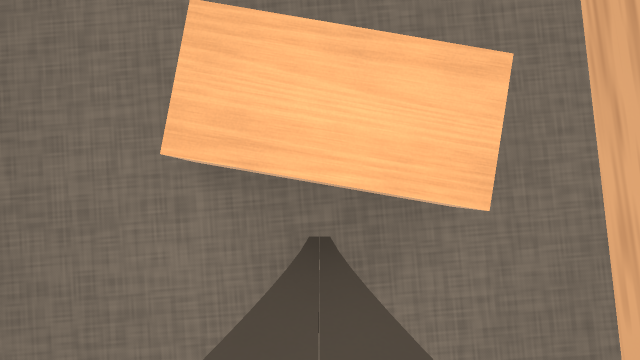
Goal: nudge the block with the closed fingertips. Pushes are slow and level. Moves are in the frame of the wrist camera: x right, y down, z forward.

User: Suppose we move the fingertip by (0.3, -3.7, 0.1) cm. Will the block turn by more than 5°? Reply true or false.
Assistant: false
